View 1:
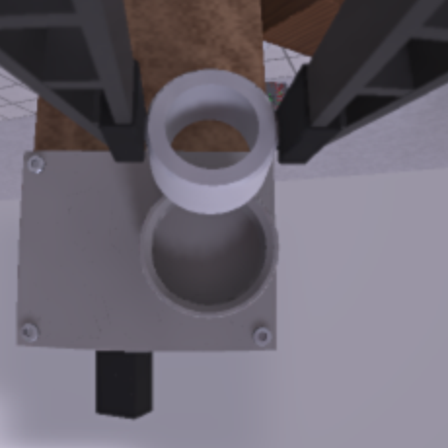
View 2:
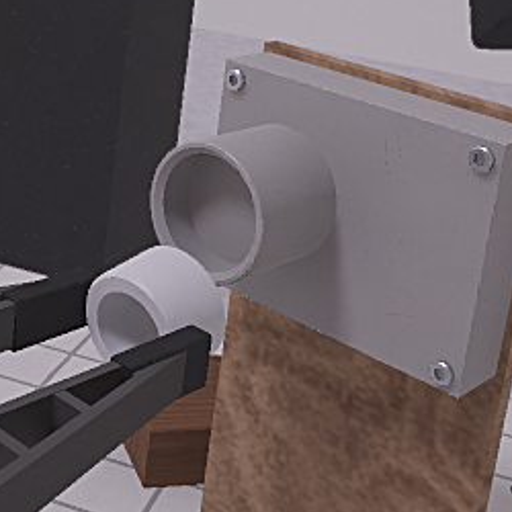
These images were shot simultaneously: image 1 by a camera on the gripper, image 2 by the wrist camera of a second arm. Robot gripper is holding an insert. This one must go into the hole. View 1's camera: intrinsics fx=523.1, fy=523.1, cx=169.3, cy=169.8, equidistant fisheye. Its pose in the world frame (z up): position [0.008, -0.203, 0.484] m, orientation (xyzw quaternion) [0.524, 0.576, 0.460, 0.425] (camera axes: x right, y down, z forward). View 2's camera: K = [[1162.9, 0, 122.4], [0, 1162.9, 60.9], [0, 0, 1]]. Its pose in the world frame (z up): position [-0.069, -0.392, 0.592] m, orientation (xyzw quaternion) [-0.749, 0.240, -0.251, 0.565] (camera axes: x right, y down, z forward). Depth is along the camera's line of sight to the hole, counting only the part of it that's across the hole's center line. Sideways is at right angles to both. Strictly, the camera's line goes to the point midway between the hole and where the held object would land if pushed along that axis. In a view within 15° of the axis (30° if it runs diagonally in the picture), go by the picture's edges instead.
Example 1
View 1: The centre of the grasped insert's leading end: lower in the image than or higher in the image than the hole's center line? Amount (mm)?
higher, 25.5 mm

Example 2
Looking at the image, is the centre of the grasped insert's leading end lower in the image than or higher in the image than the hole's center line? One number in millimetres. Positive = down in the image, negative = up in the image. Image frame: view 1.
-25.5

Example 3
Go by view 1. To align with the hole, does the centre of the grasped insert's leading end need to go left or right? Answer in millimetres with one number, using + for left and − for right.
-0.1

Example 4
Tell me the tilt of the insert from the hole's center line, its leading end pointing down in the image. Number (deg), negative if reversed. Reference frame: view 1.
8.4

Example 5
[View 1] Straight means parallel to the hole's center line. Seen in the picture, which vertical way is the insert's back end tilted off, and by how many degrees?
Up, 8.4°

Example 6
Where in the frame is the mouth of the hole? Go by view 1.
(209, 246)

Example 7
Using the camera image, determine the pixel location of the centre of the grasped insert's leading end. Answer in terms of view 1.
(209, 156)

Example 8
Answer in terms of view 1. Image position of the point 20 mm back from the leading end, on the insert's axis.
(212, 126)

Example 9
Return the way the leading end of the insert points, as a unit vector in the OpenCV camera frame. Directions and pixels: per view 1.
[0.04, 0.35, 0.93]

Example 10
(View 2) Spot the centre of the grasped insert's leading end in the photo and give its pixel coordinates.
(177, 302)

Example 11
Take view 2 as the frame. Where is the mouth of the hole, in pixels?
(203, 214)

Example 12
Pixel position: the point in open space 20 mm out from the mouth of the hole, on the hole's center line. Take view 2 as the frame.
(155, 228)

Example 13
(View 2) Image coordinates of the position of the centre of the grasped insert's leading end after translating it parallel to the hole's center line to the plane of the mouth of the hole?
(193, 296)

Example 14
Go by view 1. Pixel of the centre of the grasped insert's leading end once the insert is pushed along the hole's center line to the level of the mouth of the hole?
(208, 162)
